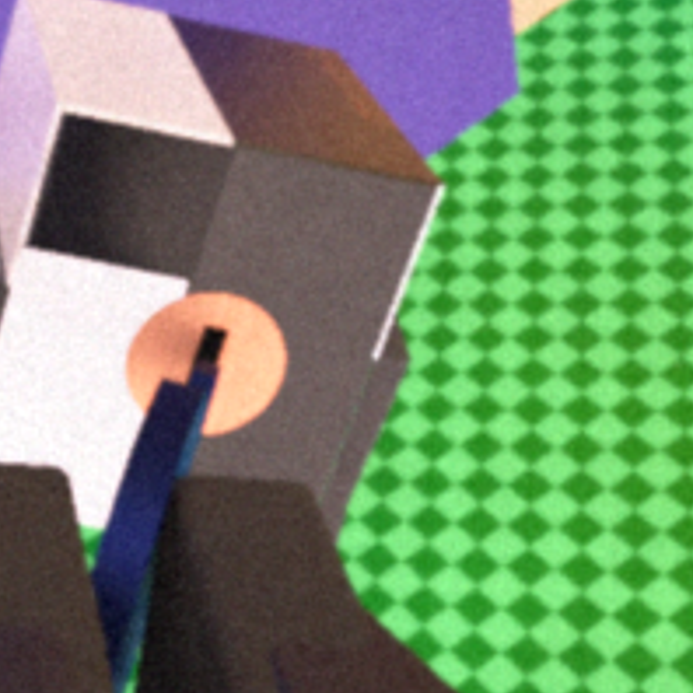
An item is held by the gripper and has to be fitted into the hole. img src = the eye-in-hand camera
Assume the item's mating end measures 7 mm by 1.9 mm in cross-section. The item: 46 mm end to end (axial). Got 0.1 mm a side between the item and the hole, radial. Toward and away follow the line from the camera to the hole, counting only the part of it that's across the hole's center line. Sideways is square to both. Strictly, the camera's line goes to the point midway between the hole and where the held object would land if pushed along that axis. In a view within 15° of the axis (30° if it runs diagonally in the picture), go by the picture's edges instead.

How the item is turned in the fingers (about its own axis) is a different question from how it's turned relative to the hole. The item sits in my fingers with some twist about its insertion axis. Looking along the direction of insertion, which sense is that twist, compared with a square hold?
Clockwise
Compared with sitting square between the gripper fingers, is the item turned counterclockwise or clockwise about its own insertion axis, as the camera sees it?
Clockwise
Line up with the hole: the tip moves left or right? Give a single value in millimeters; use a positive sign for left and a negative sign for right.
0.0
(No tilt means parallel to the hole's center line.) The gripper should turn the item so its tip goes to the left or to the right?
So the tip goes to the left.
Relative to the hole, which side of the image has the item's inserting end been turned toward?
Right
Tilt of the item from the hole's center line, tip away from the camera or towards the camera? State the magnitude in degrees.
11 degrees away
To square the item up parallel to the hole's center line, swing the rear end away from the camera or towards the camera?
Away
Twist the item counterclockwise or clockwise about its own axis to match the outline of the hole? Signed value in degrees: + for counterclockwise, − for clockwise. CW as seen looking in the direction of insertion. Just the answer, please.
-3
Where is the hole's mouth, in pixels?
[204, 365]
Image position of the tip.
[207, 374]
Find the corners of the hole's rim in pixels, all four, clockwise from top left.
[205, 323], [230, 328], [203, 405], [179, 400]
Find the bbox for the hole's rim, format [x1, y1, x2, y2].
[179, 323, 230, 405]
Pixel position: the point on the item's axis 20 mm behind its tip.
[164, 486]
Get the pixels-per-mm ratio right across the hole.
12.5
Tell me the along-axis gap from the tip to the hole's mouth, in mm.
1.6
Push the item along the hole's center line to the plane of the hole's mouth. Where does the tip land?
[204, 365]
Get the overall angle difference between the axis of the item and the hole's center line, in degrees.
19
